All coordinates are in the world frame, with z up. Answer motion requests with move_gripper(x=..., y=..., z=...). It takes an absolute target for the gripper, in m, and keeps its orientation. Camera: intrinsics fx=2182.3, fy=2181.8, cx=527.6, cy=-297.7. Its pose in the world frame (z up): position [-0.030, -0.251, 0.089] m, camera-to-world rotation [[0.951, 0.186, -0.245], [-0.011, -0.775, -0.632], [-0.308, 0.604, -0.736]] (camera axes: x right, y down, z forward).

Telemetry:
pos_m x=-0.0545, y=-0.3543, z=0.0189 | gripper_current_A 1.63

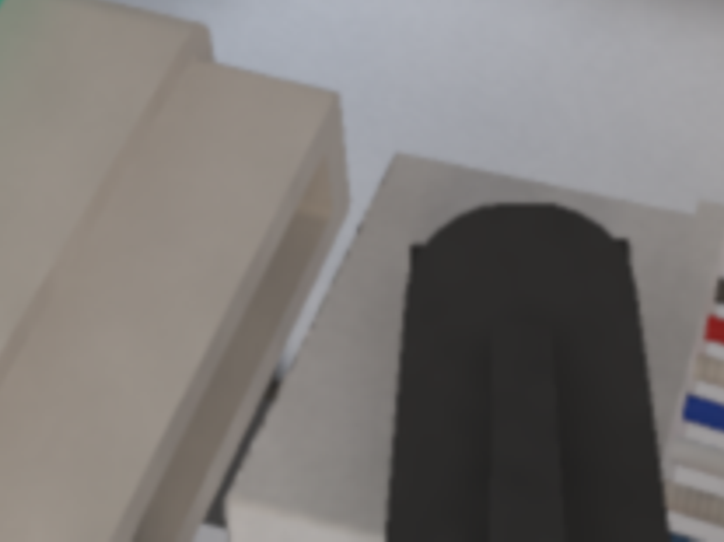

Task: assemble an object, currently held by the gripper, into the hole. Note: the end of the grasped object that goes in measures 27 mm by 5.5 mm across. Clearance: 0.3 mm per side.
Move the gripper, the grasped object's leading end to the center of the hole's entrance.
move_gripper(x=-0.0579, y=-0.3537, z=0.0225)
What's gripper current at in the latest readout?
1.63 A
